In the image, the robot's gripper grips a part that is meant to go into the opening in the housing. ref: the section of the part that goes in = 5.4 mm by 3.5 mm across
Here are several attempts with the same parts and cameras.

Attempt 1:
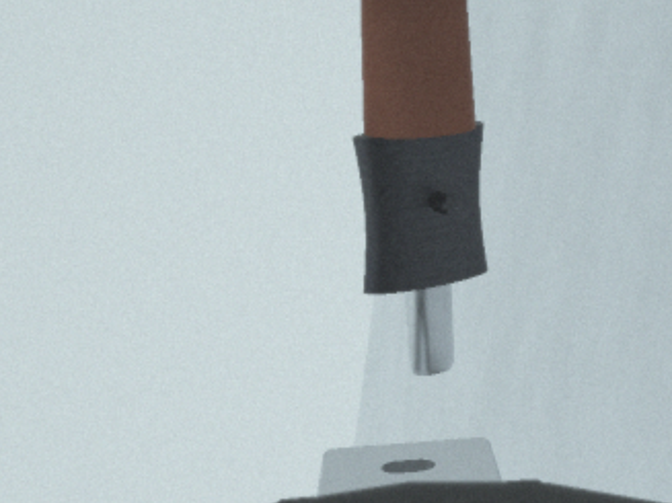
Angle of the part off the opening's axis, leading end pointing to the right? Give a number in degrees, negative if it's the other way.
-1
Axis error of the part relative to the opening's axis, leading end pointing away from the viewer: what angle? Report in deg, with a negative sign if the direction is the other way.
+7
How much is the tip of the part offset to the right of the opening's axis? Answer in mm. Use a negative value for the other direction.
+3.4
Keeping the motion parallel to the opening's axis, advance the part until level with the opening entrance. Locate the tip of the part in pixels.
(437, 463)

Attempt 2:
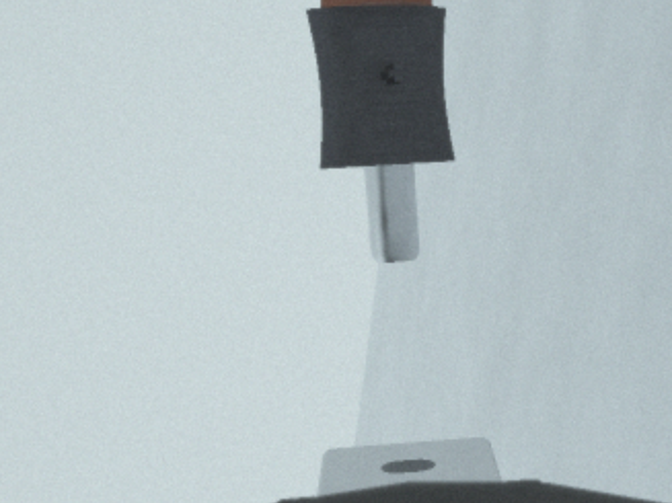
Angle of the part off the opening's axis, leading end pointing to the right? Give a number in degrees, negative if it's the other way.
0
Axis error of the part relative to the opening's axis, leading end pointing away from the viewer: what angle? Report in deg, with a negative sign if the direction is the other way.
-4
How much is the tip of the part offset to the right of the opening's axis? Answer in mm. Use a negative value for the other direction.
+0.3
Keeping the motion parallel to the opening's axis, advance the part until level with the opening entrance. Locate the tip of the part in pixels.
(410, 461)

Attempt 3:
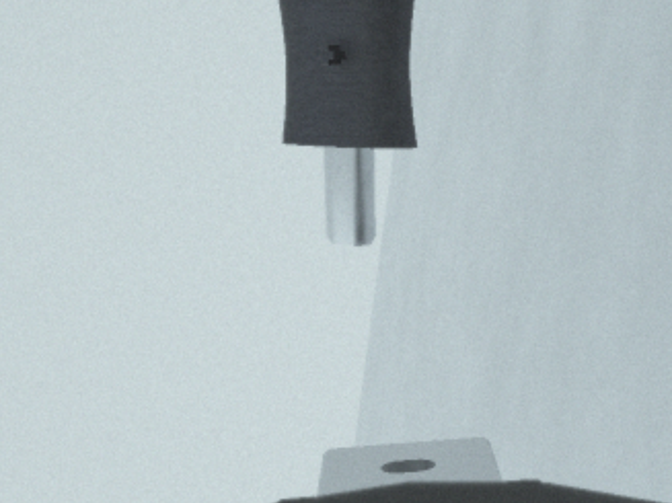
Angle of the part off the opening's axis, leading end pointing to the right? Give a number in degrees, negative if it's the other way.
-3
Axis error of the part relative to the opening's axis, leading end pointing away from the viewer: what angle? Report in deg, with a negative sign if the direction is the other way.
+2
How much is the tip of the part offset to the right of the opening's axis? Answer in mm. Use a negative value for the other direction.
-4.3
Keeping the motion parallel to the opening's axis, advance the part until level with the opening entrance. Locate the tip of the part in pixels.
(369, 468)

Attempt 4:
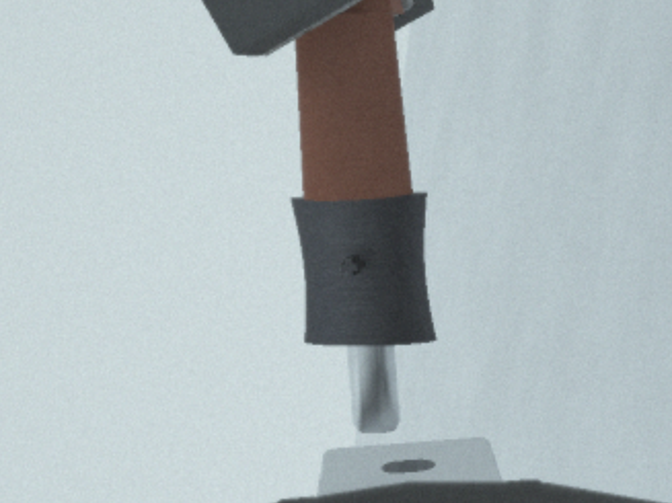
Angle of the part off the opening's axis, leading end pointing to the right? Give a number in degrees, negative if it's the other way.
0
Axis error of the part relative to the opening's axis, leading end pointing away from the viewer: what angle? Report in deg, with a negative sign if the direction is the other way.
0
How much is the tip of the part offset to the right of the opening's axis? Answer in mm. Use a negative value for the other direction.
-3.2
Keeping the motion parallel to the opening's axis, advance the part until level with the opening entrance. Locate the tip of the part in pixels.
(379, 465)

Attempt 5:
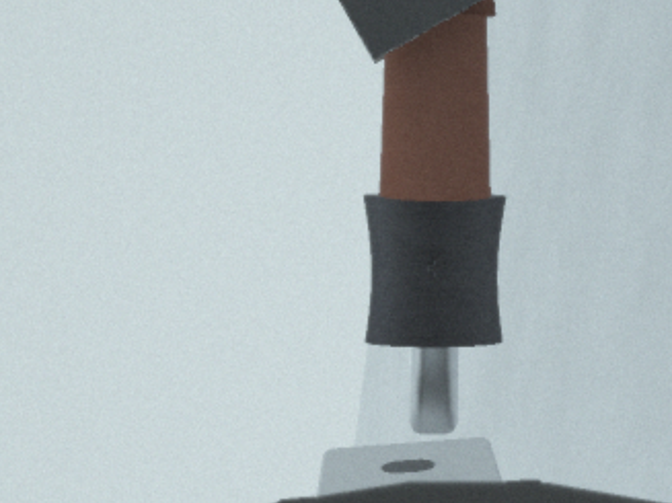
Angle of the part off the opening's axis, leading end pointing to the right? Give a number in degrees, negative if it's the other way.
-4
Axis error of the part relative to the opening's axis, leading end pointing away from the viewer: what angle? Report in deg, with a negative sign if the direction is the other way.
+1
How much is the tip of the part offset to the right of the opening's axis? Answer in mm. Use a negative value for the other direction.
+3.1
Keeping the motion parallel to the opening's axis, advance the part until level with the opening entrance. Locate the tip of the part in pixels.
(435, 463)

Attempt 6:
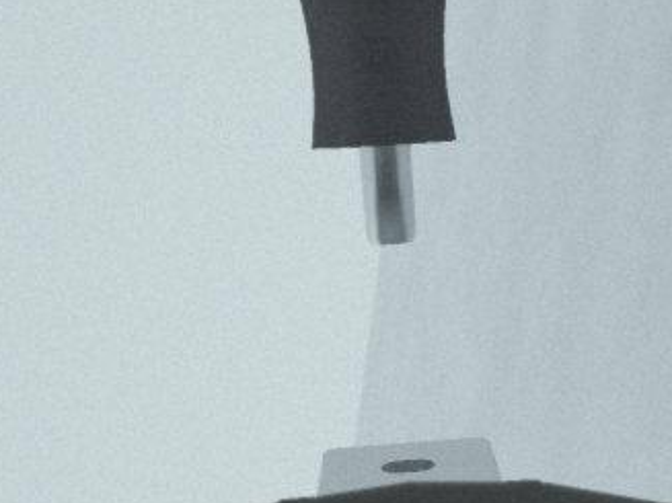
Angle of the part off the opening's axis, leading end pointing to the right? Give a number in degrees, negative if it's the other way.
0
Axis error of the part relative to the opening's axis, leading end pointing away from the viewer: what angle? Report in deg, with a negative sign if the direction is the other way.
0
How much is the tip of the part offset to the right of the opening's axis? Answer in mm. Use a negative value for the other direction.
0.0
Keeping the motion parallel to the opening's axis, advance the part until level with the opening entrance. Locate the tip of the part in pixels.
(408, 466)

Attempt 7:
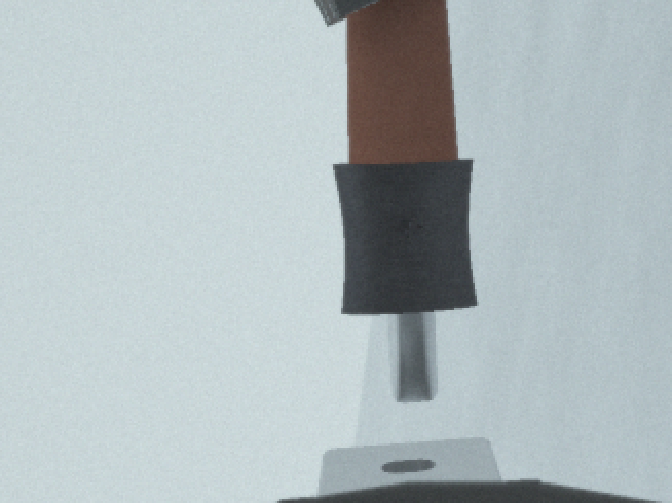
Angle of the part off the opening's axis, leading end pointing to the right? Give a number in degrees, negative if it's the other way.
-1
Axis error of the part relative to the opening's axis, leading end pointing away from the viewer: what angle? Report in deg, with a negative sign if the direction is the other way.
-1
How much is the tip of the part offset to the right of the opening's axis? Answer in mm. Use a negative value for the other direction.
+1.2
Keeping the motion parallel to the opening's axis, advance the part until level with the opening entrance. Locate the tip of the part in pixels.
(418, 462)

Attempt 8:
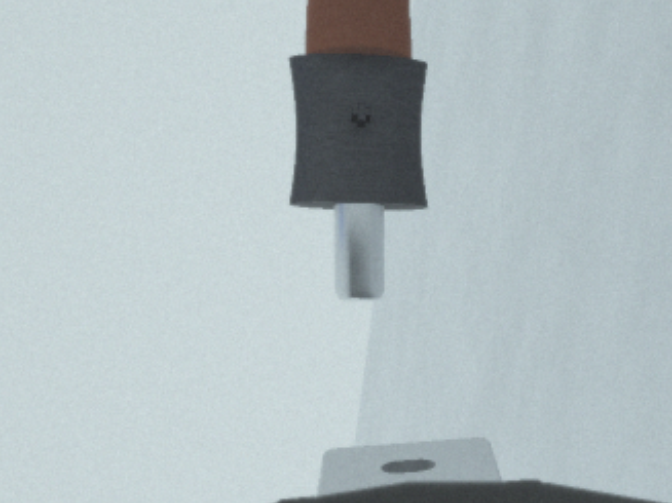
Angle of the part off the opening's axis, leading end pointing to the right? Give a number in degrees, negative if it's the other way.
-4
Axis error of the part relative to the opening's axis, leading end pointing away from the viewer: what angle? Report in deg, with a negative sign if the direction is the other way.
-16
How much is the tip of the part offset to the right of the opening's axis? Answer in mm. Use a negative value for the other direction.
-3.9
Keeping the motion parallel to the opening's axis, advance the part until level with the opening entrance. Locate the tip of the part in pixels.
(373, 464)
